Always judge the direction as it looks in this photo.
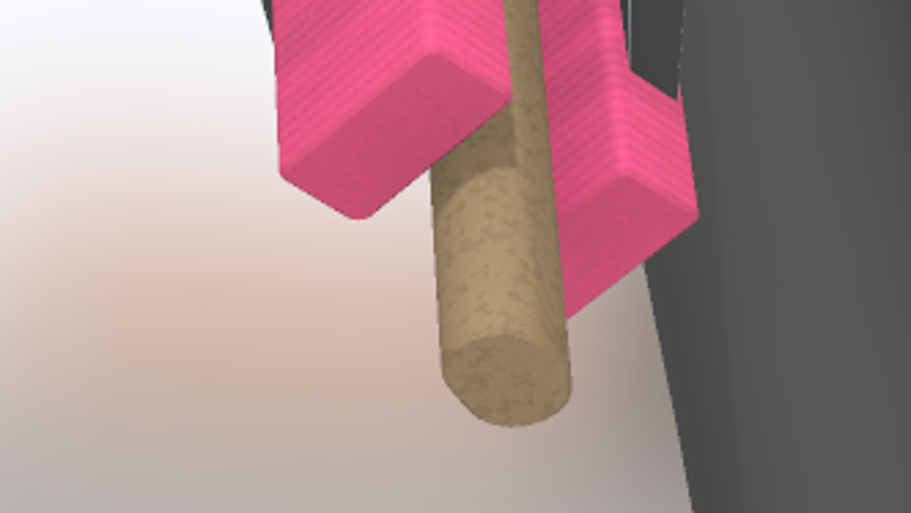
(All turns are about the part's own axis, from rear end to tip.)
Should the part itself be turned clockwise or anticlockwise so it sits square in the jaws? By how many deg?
anticlockwise, 18 deg
